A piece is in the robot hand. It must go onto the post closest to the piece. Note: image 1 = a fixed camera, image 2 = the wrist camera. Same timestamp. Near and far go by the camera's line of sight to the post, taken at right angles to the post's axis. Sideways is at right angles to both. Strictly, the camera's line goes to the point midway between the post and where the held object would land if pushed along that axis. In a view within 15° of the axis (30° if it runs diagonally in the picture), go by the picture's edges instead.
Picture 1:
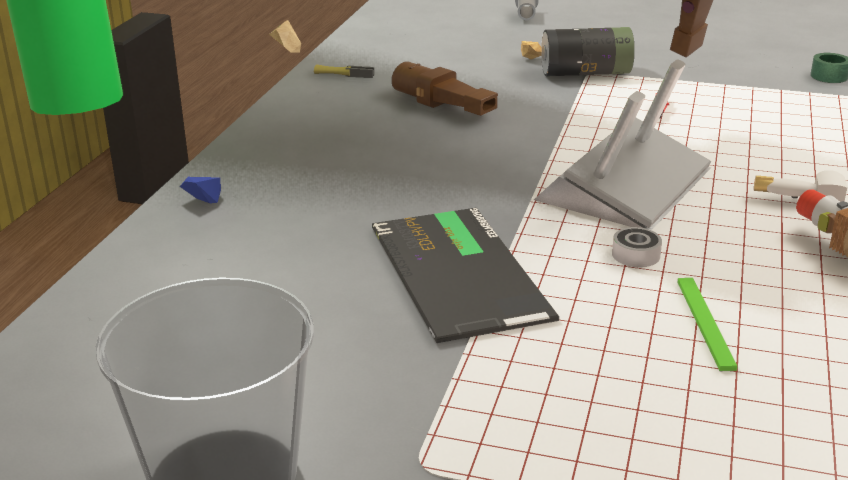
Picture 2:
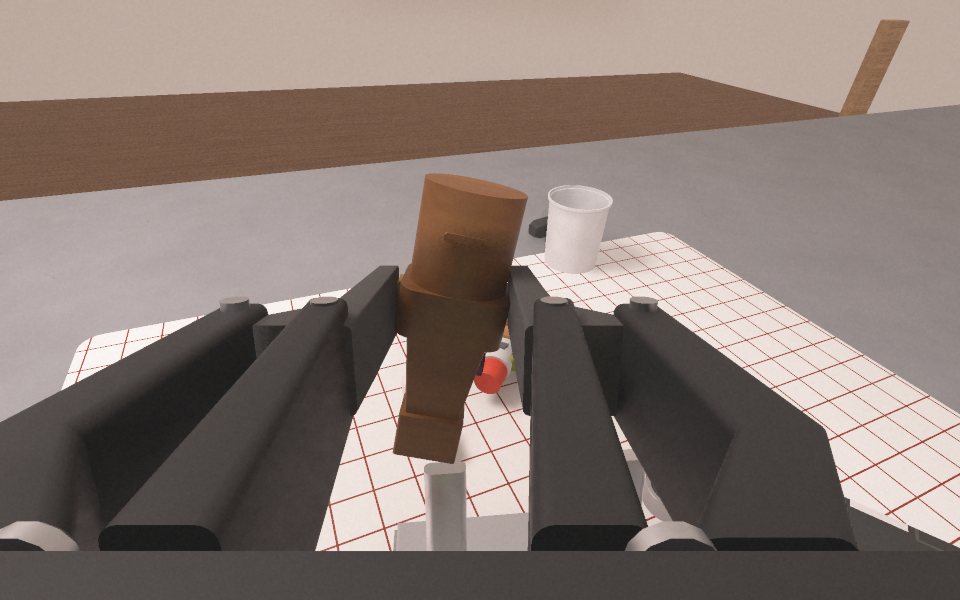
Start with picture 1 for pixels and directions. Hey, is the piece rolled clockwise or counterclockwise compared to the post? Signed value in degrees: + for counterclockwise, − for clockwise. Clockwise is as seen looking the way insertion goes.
-7
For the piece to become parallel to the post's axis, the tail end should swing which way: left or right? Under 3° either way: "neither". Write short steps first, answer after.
Leading end at (686, 47)
20 mm back along its center line: (693, 16)
If it were straight, that would be at (701, 16)
The difference has a component of 6.4 px left
At about 1.85 px/mm, that's 6.4 / 1.85 = 3.5 mm
Its tail end leans asin(3.5 / 20) = 10° that way, so its leading end points right
Final answer: Right
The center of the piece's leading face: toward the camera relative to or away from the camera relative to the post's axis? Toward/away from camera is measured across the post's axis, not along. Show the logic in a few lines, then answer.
Picture 1: leading end at (686, 47), post at (678, 64)
Picture 2: leading end at (425, 446), post at (445, 467)
Let g be the gap along the axis, d the offset away from picture 1's camera, and s the offset to the right in picture 1
s ≈ -0.1 mm
In picture 1 it looks 10.0 mm out along the axis: 0.91 g + 0.42 d = 10.0
In picture 2 it looks -5.6 mm across the axis (right is positive): -0.97 d - 0.24 s = -5.6
Solving: g = 8.3 mm, d = 5.8 mm
Final answer: Away
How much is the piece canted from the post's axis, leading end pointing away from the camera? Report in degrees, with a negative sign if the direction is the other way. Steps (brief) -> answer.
If it were straight, the piece would be seen about 66° from end-on
It's seen about 58° from end-on
Its tail end leans 66 - 58 = 8° toward the camera, so its leading end points away from the camera
Final answer: 8
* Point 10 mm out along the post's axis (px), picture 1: (685, 49)
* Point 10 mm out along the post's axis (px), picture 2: (444, 438)
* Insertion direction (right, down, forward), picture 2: [0.00, 0.96, 0.27]
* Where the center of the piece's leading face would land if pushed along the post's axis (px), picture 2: (426, 471)
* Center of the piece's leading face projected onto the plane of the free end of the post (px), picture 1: (679, 60)
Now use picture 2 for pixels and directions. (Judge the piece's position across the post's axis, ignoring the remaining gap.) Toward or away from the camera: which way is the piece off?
Toward the camera
